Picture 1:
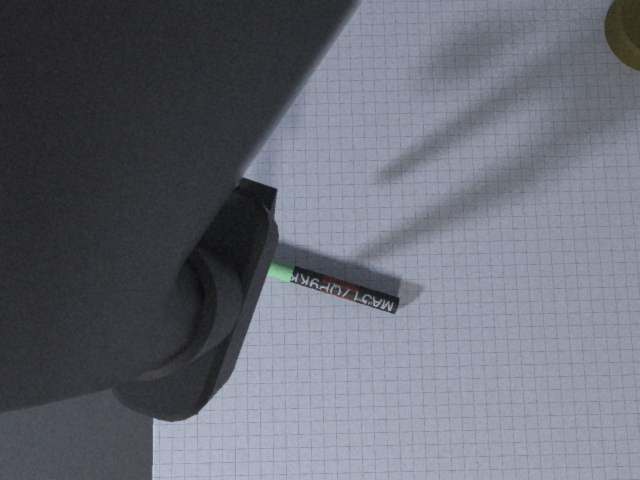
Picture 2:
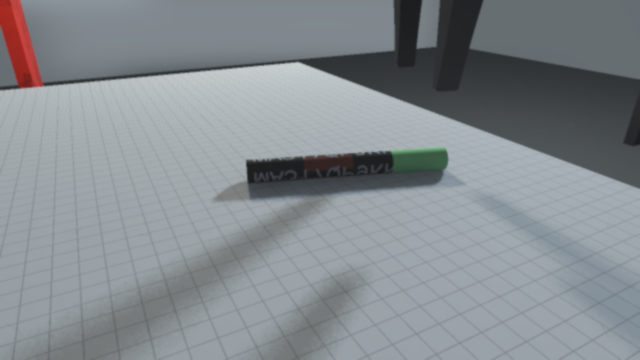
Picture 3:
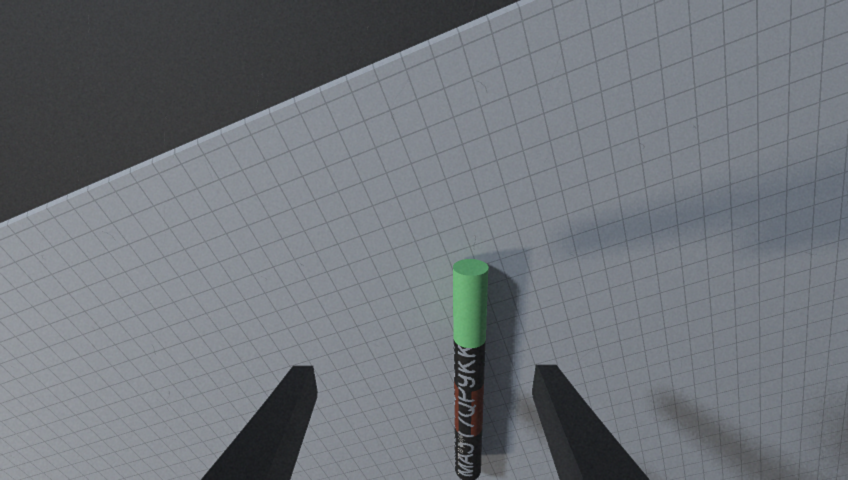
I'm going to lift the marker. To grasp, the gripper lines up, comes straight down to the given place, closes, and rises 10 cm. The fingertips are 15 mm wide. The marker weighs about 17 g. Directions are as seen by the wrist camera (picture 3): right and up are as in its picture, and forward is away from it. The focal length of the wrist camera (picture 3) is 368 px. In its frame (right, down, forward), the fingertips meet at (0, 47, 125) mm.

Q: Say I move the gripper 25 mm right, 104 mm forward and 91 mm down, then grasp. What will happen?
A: It's held firmly, and lifts cleanly.

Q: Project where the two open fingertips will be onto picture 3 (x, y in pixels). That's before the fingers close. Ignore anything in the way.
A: (404, 462) and (523, 462)

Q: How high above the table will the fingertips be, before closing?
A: 4 mm
